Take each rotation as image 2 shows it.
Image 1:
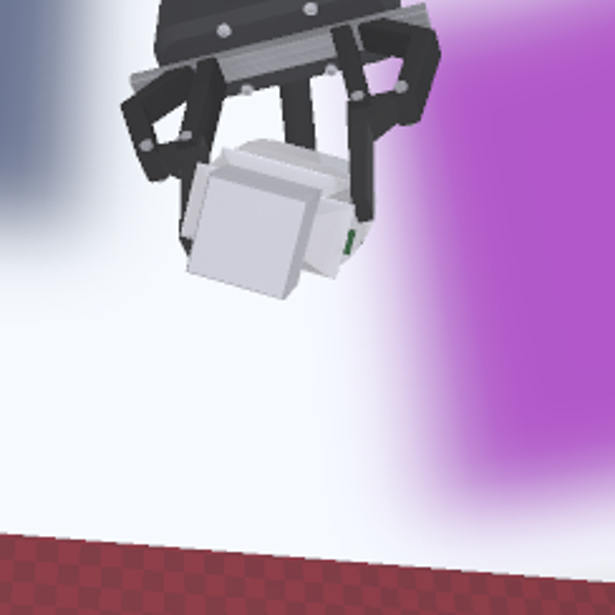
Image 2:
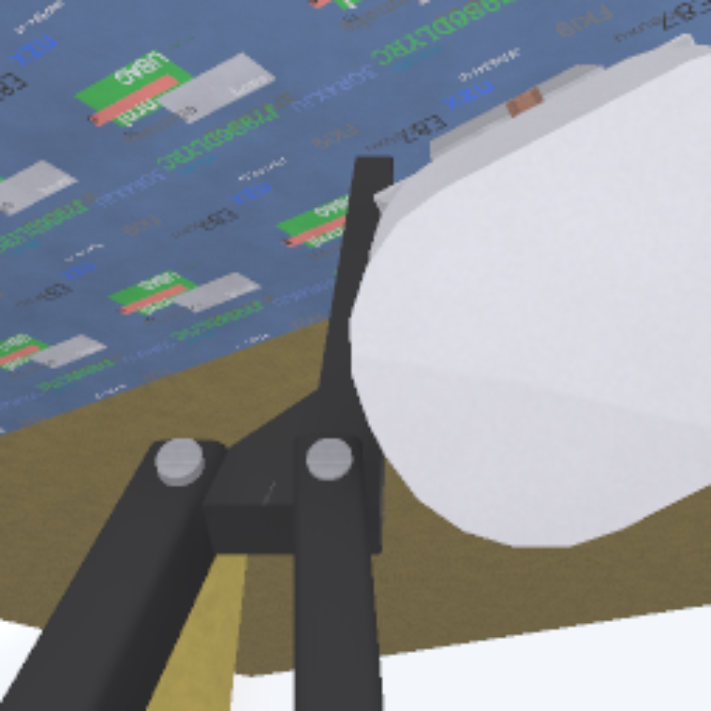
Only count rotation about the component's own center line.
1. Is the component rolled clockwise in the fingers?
no
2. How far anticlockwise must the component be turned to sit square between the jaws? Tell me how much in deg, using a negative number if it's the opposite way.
-27.5
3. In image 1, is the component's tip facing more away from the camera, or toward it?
toward
